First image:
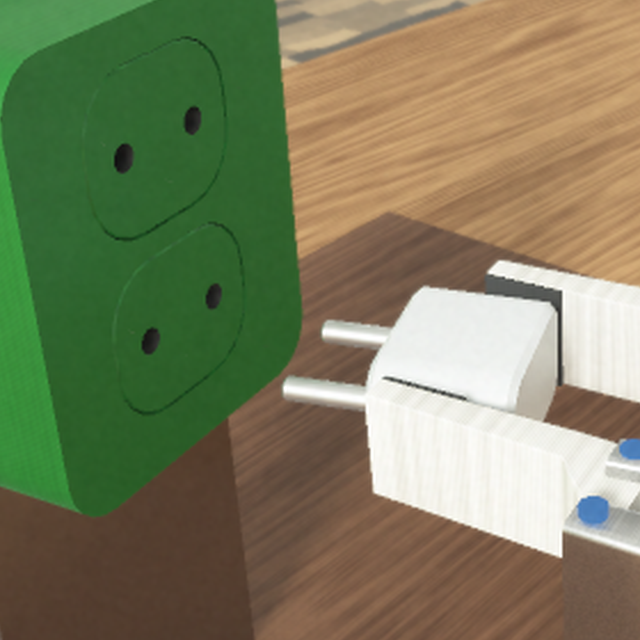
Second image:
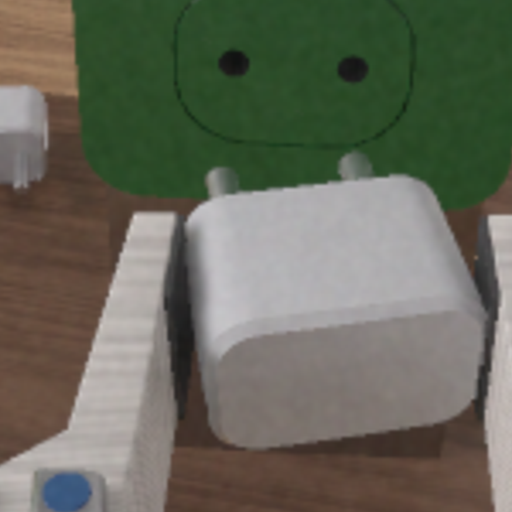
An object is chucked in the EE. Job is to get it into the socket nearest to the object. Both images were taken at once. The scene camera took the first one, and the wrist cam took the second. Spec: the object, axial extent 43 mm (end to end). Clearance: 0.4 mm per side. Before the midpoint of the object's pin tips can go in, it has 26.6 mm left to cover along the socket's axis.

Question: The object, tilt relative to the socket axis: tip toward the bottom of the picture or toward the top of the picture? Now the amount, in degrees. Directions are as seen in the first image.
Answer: down, 7 degrees

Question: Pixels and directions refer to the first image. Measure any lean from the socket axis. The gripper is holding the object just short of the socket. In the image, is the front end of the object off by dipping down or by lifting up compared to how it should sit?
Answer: down

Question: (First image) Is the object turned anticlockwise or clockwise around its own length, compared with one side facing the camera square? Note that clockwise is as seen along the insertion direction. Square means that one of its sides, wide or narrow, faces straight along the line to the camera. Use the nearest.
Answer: anticlockwise

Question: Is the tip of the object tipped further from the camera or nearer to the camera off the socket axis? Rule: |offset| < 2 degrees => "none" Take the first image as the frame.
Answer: nearer

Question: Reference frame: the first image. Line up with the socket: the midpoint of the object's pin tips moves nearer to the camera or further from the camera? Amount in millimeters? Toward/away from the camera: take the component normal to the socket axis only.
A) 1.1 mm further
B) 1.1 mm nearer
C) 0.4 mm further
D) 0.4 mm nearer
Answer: B

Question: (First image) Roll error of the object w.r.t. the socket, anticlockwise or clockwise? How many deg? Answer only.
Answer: anticlockwise, 3 degrees

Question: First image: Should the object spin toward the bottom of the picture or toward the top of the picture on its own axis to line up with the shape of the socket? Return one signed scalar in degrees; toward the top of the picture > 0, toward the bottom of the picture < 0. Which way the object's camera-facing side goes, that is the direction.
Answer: +3

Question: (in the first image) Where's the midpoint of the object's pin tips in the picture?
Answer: x=305, y=358

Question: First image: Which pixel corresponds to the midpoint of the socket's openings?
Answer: x=183, y=318

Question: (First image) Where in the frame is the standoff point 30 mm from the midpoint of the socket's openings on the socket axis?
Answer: x=320, y=354

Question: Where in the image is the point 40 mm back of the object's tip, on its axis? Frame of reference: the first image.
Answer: x=521, y=387

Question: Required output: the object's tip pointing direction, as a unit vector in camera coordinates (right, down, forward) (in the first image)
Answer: [-0.97, -0.13, 0.21]

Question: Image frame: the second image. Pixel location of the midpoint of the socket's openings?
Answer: x=293, y=66

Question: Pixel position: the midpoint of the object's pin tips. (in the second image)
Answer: x=287, y=170

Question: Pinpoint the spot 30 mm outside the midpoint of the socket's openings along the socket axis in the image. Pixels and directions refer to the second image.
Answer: x=286, y=173

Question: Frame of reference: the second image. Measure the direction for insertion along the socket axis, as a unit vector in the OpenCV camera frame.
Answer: [0.02, -0.59, 0.81]

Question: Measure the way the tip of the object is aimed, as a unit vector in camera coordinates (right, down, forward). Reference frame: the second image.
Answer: [-0.18, -0.59, 0.79]

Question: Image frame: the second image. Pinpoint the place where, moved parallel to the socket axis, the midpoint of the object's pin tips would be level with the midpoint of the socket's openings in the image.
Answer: x=293, y=75

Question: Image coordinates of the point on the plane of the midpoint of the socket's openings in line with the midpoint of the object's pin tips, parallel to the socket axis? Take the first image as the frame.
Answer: x=184, y=326
